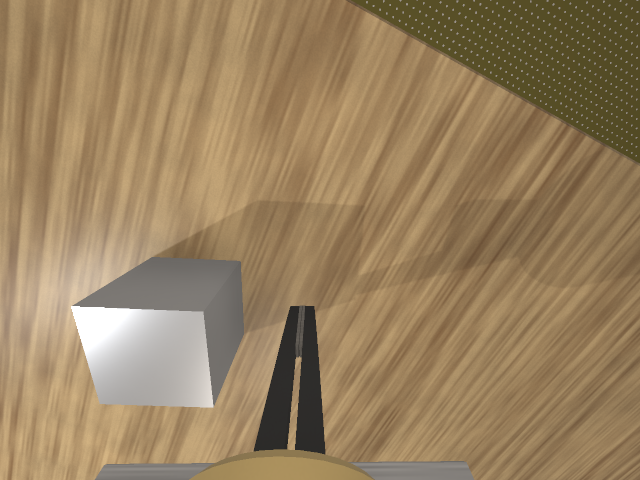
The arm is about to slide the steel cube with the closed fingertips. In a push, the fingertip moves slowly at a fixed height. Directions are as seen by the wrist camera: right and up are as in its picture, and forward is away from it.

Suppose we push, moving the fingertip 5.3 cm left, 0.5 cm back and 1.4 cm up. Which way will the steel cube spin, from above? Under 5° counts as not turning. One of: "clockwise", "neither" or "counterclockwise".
counterclockwise

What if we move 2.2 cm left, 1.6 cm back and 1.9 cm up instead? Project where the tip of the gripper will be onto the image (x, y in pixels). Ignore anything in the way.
(263, 285)
